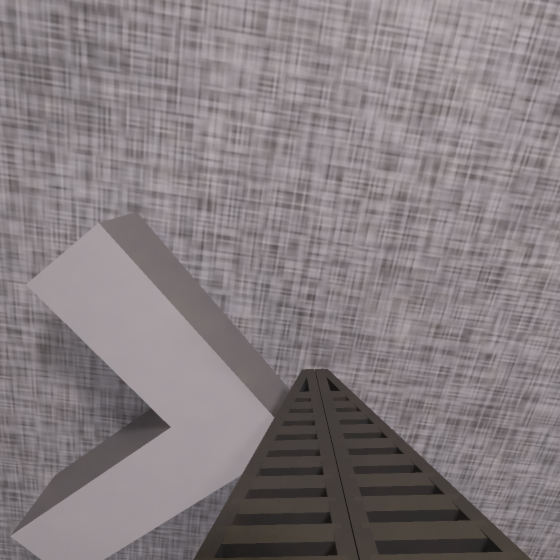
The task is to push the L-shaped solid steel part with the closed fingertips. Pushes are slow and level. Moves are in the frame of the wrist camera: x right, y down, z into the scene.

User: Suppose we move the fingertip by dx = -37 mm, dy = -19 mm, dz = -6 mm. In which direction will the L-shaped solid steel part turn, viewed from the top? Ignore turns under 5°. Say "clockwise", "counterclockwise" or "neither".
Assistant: counterclockwise
